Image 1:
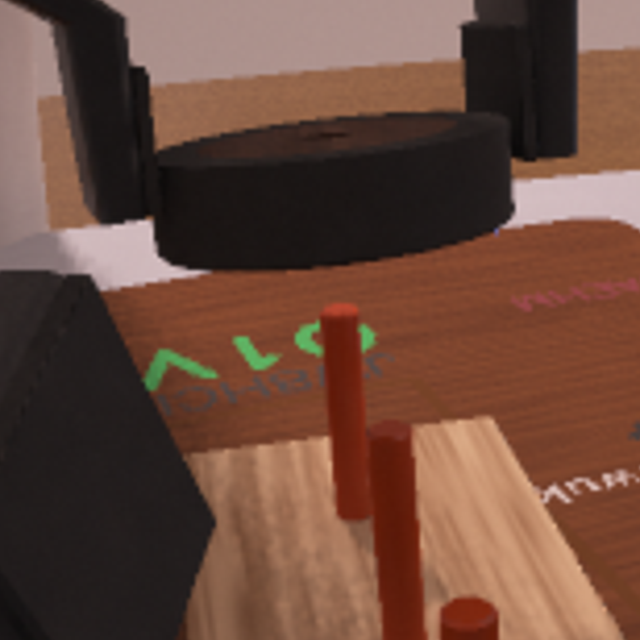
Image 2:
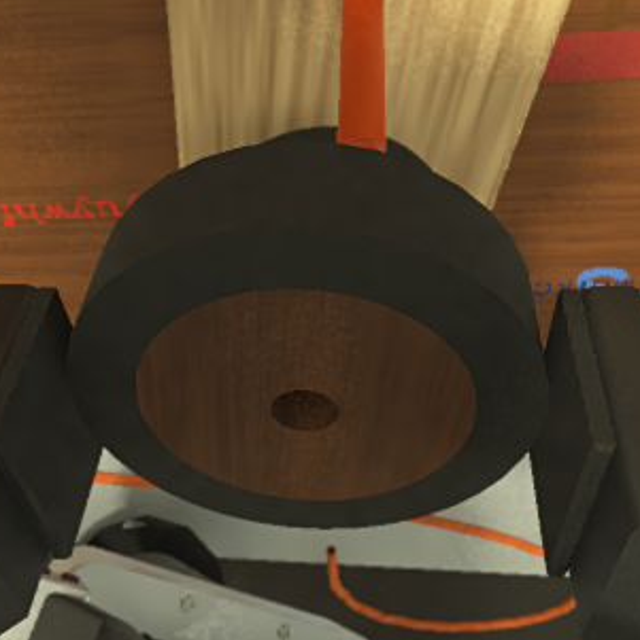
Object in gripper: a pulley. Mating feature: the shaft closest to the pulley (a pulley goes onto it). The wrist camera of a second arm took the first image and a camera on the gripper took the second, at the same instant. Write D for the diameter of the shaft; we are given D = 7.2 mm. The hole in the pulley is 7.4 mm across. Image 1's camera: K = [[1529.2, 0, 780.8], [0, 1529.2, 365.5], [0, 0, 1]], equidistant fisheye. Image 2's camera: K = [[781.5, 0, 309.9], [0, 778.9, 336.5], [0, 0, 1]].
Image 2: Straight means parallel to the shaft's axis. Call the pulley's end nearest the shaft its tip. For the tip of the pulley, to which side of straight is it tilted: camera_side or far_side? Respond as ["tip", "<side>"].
["tip", "far_side"]
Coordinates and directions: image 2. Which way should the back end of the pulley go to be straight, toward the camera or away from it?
Away from the camera, by 8°.
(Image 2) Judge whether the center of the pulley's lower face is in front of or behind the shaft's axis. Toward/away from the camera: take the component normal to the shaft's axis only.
in front
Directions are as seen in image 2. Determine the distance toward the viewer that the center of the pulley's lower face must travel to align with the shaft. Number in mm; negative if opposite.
-1.6
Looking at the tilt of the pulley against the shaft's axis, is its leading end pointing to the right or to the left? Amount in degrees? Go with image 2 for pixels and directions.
right, 1°
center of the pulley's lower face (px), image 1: (335, 232)
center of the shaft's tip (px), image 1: (388, 428)
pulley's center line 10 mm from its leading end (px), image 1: (328, 162)
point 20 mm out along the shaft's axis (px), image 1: (380, 300)
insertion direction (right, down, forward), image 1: [-0.04, 0.93, 0.38]
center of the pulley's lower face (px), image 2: (312, 320)
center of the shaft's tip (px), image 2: (361, 159)
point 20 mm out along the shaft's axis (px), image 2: (360, 265)
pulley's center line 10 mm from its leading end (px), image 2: (306, 384)
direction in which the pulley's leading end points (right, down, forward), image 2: [0.07, -0.73, 0.68]
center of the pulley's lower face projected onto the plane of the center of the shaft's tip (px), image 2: (321, 149)
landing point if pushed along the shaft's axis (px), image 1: (348, 429)
